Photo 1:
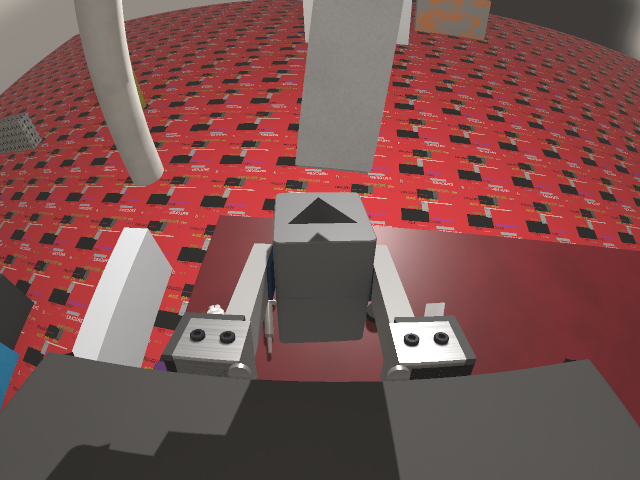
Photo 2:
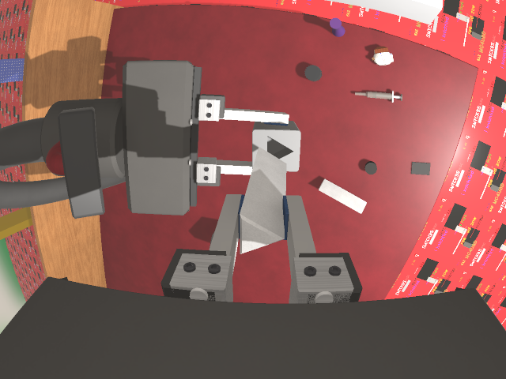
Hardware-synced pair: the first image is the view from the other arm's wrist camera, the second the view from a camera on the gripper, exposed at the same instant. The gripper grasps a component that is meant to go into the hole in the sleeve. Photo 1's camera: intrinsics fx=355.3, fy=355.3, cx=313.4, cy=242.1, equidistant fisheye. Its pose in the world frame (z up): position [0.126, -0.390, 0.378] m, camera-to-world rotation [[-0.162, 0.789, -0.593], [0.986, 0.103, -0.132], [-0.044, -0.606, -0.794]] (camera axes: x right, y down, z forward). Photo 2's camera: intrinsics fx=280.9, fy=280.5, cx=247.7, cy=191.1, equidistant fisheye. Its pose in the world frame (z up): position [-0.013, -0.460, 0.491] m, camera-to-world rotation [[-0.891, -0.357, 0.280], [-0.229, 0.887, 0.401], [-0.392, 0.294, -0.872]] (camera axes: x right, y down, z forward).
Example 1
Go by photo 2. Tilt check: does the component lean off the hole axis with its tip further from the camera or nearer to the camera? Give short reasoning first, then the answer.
Tip at (267, 161)
50 mm back along its center line: (261, 196)
If it were straight, that would be at (268, 188)
The difference has a component of 7.1 px further from the camera
At about 1.64 px/mm, that's 7.1 / 1.64 = 4.3 mm
Its rear end leans asin(4.3 / 50) = 5° that way, so its tip points nearer to the camera
=> nearer
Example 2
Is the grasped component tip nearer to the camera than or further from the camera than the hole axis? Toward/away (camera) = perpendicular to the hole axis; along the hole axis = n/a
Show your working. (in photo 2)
Photo 2: tip at (267, 161), hole at (276, 151)
Photo 1: tip at (331, 162), hole at (321, 213)
Let g be the gap along the axis, d the offset away from photo 2's camera, and s the offset to the right in photo 2
s ≈ -6.9 mm
In photo 2 it looks 6.9 mm out along the axis: 0.27 g + 0.96 d + 0.06 s = 6.9
In photo 1 it looks 16.5 mm out along the axis: 0.88 g + 0.09 d + 0.46 s = 16.5
Solving: g = 22.2 mm, d = 1.4 mm
=> further
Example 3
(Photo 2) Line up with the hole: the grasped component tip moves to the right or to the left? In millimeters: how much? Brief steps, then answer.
Tip at (267, 161), hole at (276, 151)
Gap along the axis ≈ 22.2 mm
Pushed straight in, it lands at (267, 153)
Its miss has a component of 8.7 px to the left
Scale that way ≈ 1.26 px/mm
Offset = 8.7 / 1.26 = 6.9 mm
=> 6.9 mm right
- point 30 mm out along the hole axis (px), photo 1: (323, 133)
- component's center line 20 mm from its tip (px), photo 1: (340, 102)
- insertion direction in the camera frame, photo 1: [-0.02, 0.84, 0.54]
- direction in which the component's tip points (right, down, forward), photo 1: [-0.11, 0.80, 0.59]
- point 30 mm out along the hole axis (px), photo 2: (277, 162)
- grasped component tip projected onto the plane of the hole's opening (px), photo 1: (328, 222)
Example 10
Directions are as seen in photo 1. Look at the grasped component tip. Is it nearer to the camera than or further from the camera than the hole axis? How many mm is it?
6.4 mm nearer
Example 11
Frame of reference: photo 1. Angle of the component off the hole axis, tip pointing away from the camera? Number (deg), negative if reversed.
4
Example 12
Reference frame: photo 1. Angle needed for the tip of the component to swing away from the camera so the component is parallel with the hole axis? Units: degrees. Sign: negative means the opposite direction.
-4
